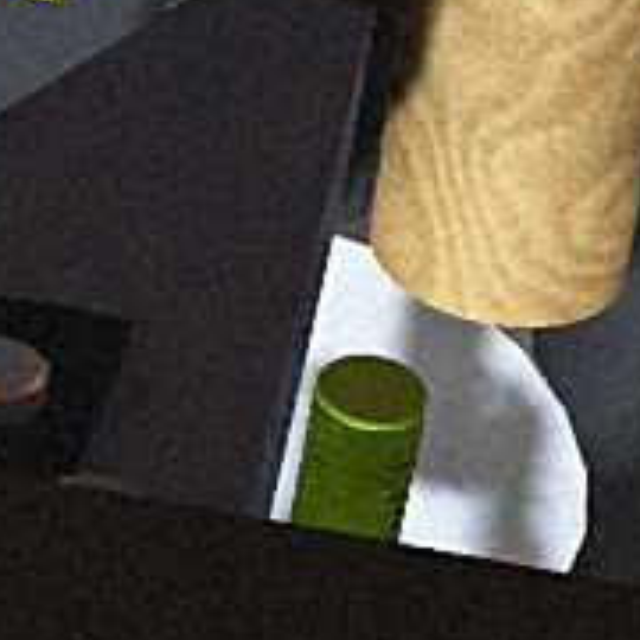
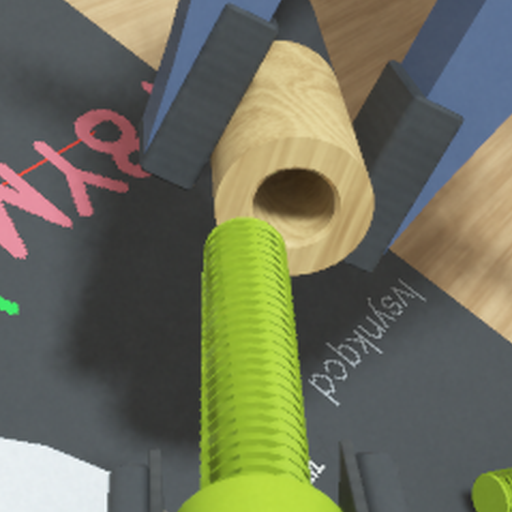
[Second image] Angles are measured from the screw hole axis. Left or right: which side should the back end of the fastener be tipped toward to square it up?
Right
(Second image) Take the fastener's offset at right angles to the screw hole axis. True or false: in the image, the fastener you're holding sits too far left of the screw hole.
True
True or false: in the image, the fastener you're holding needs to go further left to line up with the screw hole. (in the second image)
False
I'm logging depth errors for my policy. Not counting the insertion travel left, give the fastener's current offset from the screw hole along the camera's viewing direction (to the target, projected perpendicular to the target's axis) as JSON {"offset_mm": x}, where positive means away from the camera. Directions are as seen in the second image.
{"offset_mm": -5}
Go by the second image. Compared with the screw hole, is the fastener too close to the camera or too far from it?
Too close
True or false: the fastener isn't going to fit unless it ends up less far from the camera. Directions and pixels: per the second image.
False
